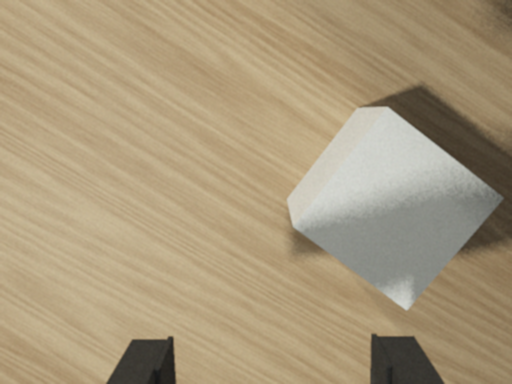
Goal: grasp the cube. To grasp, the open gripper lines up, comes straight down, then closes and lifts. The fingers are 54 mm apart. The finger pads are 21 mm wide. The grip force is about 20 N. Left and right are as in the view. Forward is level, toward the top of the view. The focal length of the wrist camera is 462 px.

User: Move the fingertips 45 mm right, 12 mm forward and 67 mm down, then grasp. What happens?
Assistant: A finger hits the cube on the way in.

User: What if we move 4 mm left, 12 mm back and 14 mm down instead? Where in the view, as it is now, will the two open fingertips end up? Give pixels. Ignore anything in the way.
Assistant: (173, 382) and (346, 380)

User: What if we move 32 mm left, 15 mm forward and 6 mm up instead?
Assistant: (48, 330) and (252, 327)
